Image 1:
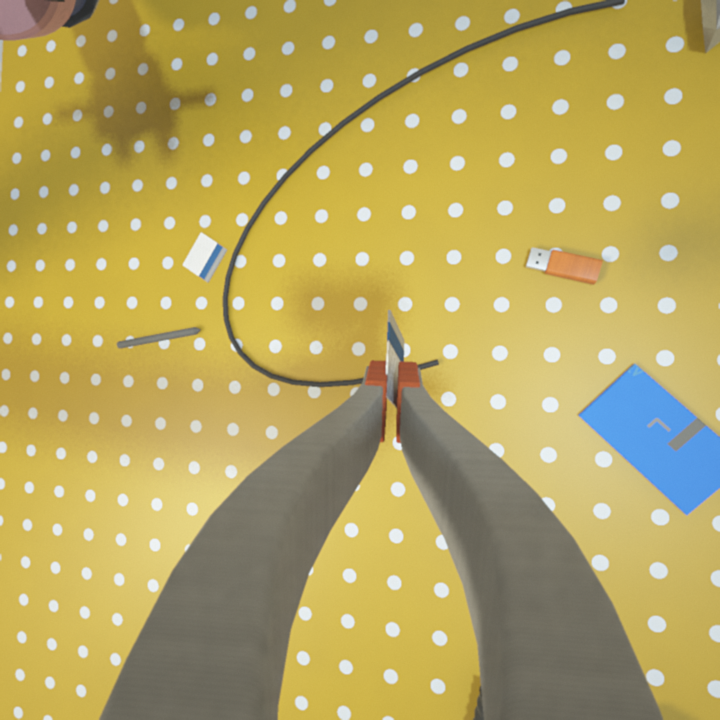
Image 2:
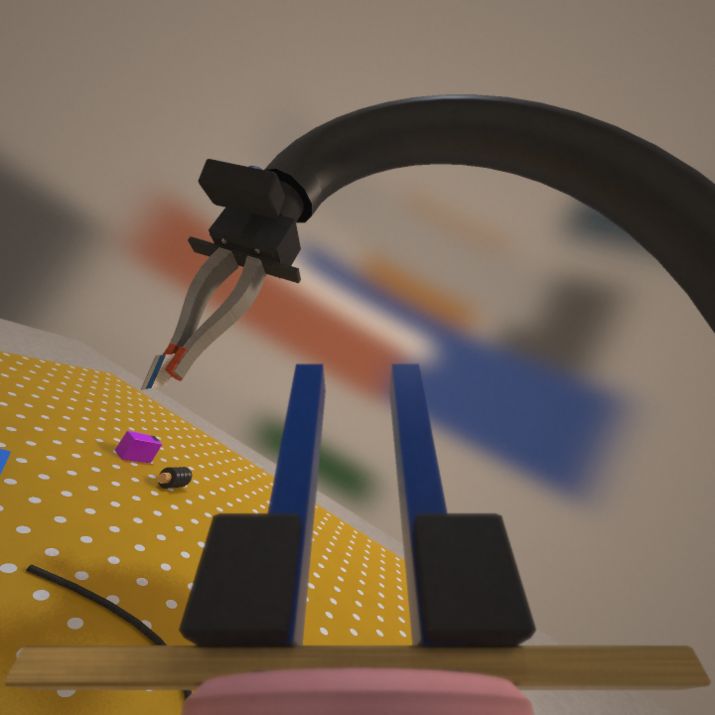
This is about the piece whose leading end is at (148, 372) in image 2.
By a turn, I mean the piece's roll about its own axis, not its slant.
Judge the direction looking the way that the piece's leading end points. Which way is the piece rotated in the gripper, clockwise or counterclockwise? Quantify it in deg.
11 deg counterclockwise

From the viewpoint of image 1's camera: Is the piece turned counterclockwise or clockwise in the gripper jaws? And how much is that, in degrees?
11 deg counterclockwise

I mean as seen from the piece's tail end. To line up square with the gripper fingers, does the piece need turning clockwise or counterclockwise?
clockwise

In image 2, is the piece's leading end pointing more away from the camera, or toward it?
toward
